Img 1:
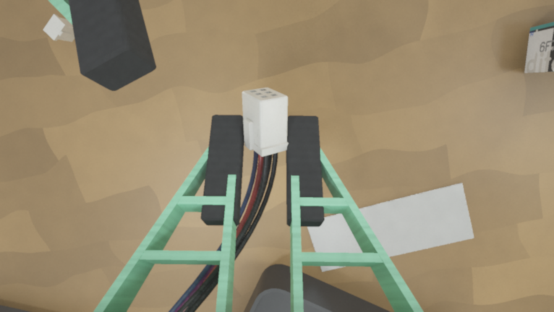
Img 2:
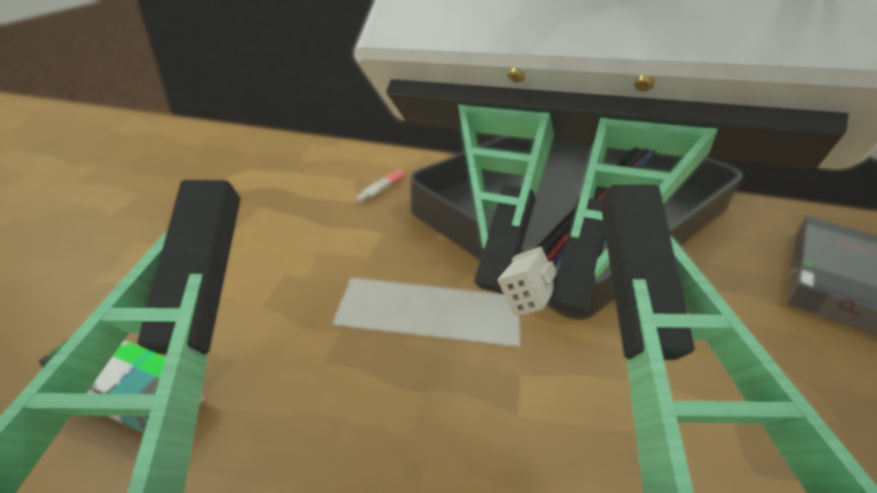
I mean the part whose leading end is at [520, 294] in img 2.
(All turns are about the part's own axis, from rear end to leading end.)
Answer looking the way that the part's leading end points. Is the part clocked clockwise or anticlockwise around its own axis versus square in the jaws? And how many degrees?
31.2° clockwise
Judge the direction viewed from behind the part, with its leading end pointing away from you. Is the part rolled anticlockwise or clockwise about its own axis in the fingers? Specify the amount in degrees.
31.2° clockwise
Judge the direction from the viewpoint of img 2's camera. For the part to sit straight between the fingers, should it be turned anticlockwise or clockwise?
clockwise
